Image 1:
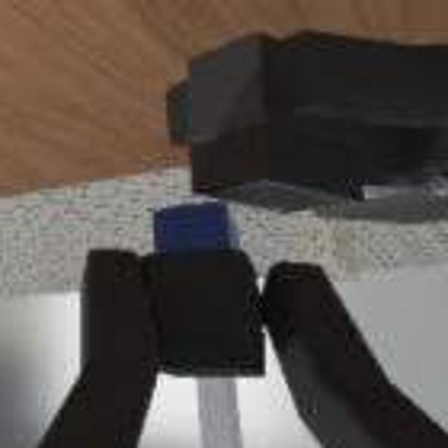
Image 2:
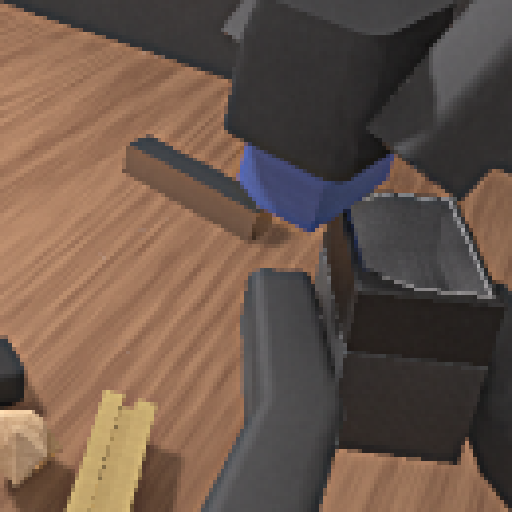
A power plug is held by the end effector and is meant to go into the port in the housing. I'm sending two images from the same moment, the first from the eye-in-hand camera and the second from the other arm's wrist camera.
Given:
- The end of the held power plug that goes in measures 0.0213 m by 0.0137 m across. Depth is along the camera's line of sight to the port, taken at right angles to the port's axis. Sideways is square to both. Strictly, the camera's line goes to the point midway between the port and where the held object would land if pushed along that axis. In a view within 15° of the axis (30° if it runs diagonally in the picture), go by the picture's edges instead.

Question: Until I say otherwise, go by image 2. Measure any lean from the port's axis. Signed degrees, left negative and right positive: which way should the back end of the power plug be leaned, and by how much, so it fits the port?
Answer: -4°
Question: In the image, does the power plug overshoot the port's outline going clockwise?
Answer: Yes.
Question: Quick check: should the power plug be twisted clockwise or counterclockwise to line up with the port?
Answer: counterclockwise
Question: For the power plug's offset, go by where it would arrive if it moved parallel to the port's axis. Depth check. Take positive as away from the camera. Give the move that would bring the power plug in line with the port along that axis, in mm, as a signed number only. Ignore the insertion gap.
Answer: -3.5
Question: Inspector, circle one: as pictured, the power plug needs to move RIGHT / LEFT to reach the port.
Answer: Right
